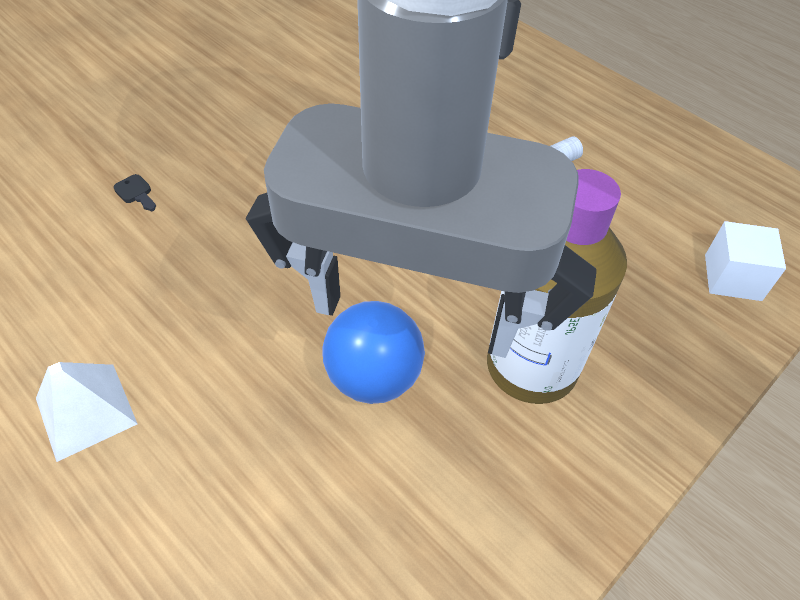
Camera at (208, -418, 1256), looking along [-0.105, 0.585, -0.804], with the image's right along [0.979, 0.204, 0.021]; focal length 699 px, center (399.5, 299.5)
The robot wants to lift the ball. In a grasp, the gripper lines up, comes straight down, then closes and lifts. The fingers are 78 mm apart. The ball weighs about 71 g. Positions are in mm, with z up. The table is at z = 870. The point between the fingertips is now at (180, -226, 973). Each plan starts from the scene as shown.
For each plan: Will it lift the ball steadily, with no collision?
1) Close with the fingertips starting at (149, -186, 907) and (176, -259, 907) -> No.
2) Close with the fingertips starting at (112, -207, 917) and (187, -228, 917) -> No.
